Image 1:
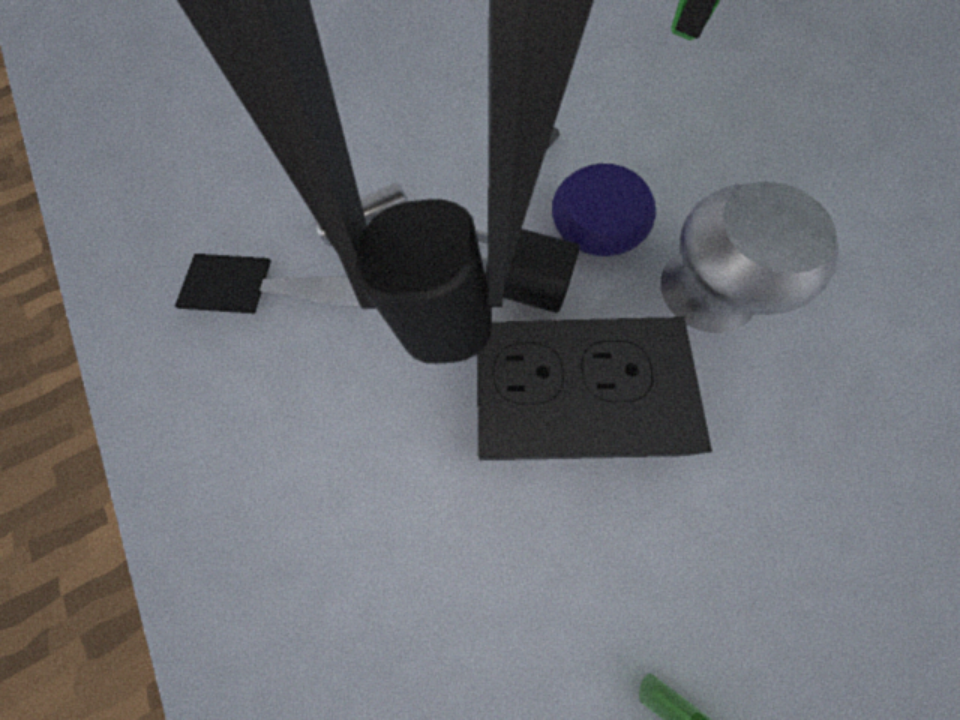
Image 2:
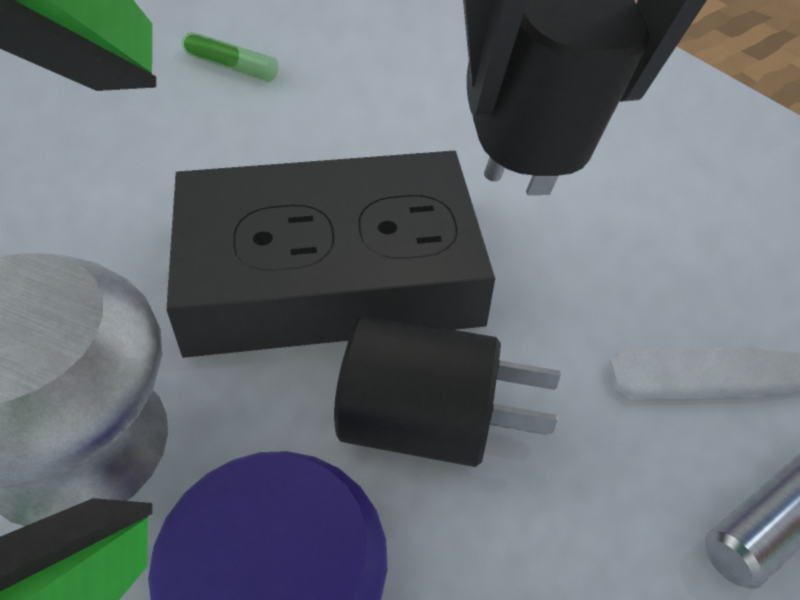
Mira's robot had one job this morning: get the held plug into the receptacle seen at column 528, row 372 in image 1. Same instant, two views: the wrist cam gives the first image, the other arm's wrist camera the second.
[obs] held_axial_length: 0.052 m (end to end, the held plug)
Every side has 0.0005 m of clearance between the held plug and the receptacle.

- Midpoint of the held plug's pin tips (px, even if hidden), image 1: x=456, y=343
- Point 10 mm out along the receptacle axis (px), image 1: x=530, y=365
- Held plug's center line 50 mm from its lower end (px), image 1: x=416, y=248
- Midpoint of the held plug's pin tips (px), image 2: x=513, y=176
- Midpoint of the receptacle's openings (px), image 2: x=407, y=225
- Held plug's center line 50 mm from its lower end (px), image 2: x=578, y=12
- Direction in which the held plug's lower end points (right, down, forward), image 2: [-0.15, 0.55, 0.82]
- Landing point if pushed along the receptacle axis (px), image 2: x=503, y=231
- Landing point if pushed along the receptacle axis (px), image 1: x=461, y=360

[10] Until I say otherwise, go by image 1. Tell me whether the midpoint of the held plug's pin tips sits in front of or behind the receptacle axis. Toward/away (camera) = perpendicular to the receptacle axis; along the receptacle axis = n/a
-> Behind

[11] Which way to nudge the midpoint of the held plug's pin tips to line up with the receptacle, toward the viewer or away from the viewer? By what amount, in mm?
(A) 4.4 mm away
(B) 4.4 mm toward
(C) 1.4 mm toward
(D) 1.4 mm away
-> B

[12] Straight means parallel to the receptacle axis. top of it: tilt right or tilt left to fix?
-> right

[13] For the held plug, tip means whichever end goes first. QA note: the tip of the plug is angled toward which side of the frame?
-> Right

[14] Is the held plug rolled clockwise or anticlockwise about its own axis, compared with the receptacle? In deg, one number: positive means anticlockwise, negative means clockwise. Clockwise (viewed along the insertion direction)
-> 0

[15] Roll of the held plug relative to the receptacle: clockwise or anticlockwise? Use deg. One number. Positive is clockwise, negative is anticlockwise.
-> 0

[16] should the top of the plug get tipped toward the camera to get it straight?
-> yes

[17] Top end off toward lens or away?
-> away
